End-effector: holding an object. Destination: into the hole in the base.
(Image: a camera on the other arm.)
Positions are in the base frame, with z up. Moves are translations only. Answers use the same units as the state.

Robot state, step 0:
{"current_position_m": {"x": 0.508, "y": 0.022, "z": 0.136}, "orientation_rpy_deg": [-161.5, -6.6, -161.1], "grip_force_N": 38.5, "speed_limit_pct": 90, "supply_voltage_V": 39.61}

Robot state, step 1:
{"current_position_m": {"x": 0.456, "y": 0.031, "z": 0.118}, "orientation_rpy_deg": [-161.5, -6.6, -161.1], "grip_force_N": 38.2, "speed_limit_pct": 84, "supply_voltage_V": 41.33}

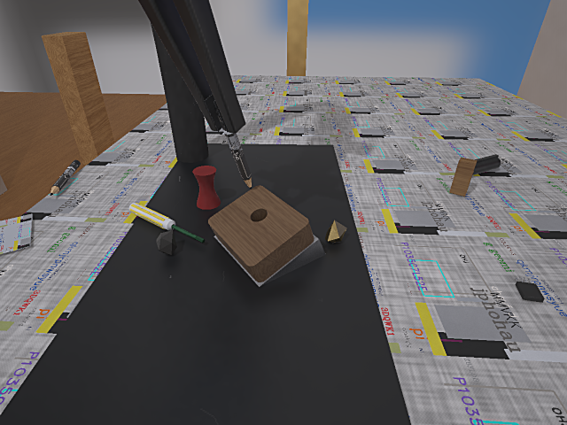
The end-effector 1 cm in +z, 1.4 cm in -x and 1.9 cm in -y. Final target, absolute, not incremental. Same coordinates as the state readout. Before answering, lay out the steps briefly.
Now at {"x": 0.456, "y": 0.031, "z": 0.118}
Move by {"x": -0.014, "y": -0.019, "z": 0.010}
x: 0.456 - 0.014 = 0.442
y: 0.031 - 0.019 = 0.012
z: 0.118 + 0.010 = 0.128
So: {"x": 0.442, "y": 0.012, "z": 0.128}
